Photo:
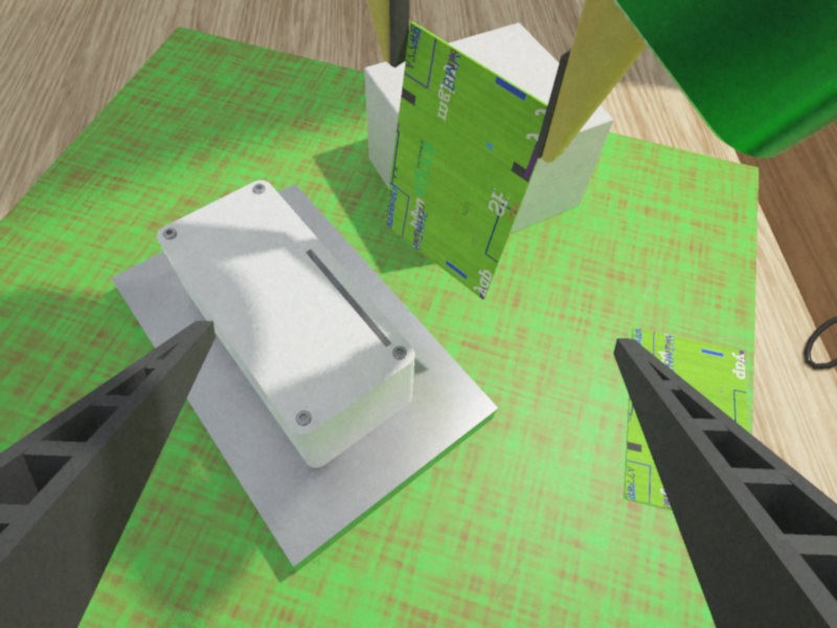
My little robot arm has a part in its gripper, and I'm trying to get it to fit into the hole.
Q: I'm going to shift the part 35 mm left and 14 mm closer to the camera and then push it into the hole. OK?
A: No. Swing the part's rear end 6° left and 5° closer to the camera, pivoting on its tip. Turn it 9° clockwise, as seen from its rear end. Then make that move, and slide it straight in.

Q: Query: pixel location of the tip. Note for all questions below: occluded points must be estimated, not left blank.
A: (432, 260)

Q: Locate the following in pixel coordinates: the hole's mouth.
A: (346, 295)

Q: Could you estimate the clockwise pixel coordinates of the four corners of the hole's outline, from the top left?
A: (305, 252), (311, 248), (392, 343), (386, 347)

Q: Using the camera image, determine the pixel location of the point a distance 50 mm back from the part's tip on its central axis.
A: (456, 163)

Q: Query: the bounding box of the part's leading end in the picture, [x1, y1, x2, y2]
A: [386, 225, 481, 298]

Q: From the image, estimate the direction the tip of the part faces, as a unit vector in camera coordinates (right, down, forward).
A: [-0.14, 0.58, 0.81]

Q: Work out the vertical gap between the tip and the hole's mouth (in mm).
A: 4 mm

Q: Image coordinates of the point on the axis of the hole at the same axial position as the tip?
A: (346, 290)

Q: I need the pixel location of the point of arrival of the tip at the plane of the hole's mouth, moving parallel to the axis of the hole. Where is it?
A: (432, 266)

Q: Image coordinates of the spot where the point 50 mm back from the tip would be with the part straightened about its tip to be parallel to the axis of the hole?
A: (441, 170)
